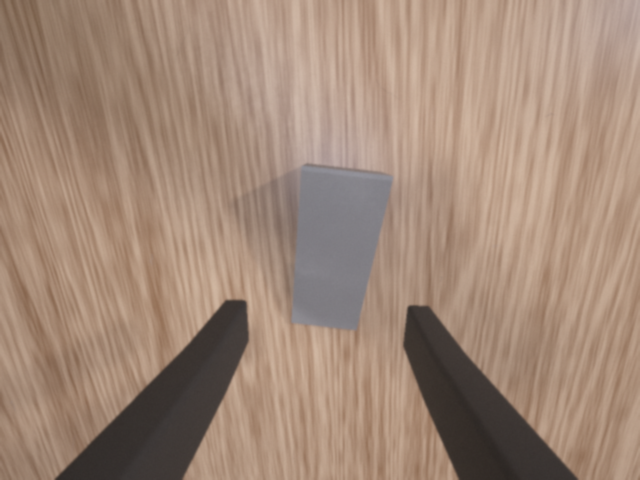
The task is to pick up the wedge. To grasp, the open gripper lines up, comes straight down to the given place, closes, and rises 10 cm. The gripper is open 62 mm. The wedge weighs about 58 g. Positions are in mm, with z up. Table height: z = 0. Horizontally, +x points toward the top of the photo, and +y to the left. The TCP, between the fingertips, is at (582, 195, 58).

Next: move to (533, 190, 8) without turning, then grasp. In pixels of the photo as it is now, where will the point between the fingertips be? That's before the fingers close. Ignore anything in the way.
(335, 349)

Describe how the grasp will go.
The fingers miss it, and close on air.

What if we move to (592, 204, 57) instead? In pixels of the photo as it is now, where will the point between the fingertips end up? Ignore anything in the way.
(302, 298)

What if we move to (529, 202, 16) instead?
(314, 364)
